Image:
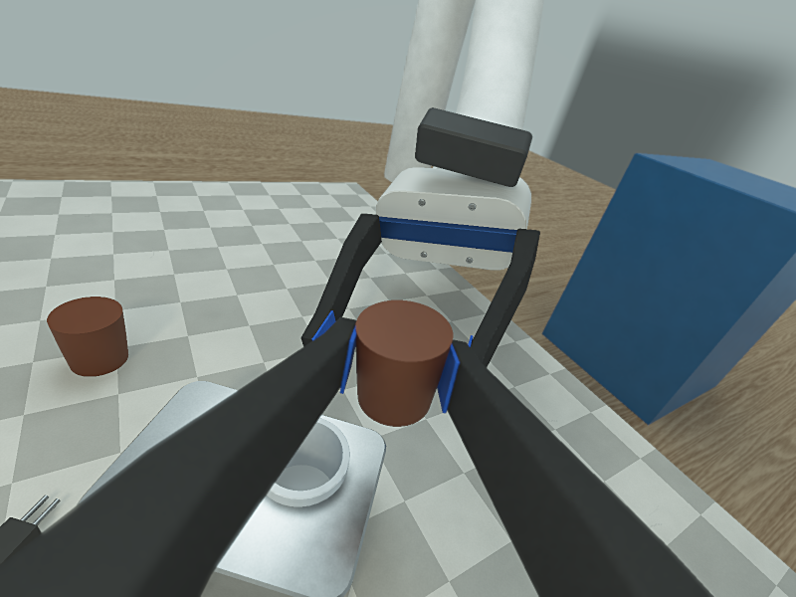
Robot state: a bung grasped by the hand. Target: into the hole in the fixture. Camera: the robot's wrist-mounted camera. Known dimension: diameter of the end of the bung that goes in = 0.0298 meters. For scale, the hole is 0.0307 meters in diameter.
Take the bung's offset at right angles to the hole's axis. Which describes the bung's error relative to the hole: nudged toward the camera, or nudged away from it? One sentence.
It's nudged away from the camera.

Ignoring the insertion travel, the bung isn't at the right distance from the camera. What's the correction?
Bring it closer to the camera.

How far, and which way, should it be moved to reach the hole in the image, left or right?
30 mm left

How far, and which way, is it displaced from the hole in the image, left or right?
30 mm right

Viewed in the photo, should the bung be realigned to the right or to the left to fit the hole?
Left

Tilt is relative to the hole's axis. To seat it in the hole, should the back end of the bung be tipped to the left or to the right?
right
